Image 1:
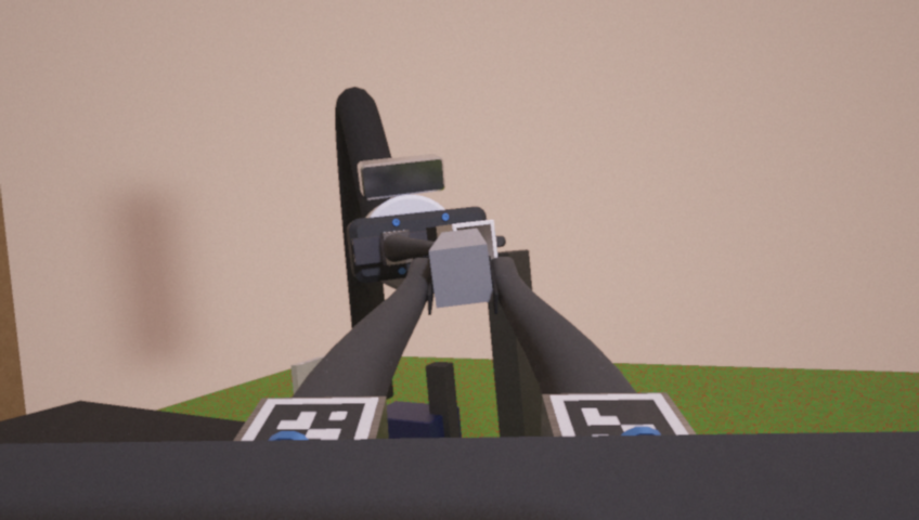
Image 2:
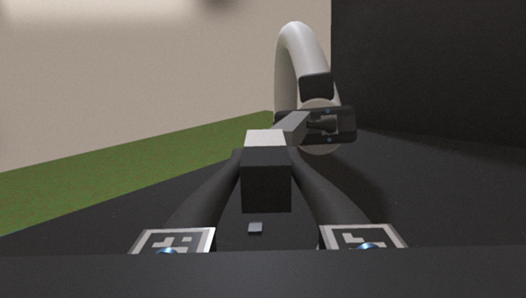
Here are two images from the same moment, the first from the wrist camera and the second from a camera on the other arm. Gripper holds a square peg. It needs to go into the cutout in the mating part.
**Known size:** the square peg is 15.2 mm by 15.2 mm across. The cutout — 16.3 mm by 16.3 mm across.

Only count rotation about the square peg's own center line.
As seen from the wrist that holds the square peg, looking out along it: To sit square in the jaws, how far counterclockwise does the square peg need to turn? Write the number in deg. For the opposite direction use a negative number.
-6

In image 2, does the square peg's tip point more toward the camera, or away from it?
Toward
